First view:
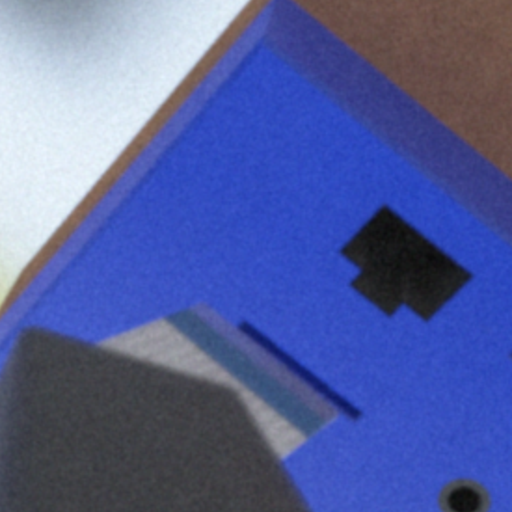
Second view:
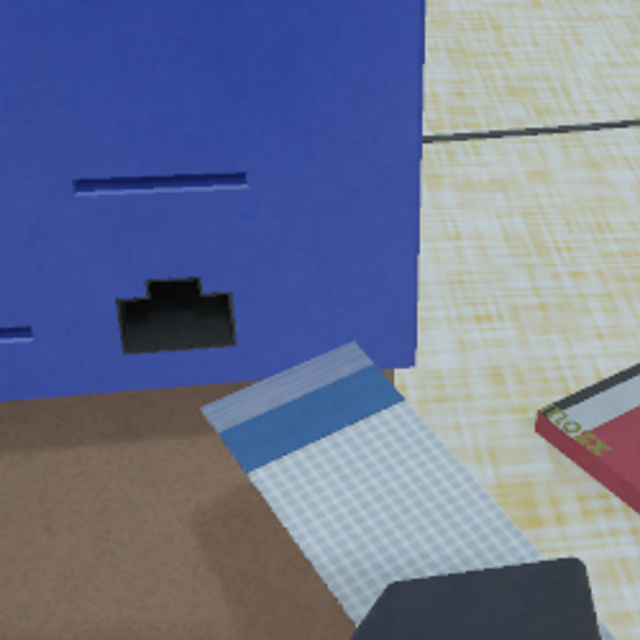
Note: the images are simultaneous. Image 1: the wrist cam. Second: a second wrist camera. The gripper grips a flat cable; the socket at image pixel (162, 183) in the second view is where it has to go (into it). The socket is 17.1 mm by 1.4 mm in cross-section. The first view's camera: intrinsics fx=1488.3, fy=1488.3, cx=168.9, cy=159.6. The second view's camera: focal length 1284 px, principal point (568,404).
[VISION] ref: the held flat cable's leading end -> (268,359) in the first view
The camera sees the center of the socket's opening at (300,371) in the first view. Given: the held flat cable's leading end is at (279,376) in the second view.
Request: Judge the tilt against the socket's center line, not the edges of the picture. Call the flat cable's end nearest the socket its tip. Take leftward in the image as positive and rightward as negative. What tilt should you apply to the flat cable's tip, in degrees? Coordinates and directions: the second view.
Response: -21°

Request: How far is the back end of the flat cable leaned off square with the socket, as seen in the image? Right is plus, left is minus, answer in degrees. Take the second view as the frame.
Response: 21°

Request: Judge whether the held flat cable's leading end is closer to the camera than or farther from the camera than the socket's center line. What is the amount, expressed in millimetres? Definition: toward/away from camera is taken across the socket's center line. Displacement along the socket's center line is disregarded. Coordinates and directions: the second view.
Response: 10 mm farther

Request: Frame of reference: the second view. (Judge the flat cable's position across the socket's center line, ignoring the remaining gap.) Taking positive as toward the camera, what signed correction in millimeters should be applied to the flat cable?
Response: +10 mm

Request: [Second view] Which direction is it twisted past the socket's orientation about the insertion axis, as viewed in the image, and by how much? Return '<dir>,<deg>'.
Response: counterclockwise,7

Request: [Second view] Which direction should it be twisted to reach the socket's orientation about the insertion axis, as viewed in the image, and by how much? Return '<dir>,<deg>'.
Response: clockwise,7

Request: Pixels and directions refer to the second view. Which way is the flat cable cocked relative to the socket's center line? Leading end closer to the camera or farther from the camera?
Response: Closer
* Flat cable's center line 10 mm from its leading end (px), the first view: (232,379)
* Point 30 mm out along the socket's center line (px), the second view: (172,347)
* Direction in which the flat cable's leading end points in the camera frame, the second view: [-0.58, -0.58, 0.57]
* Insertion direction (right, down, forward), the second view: [-0.27, -0.60, 0.75]
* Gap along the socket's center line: 23 mm
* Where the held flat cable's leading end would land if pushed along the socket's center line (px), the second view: (260,255)
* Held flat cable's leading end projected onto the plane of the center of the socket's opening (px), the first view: (287,261)
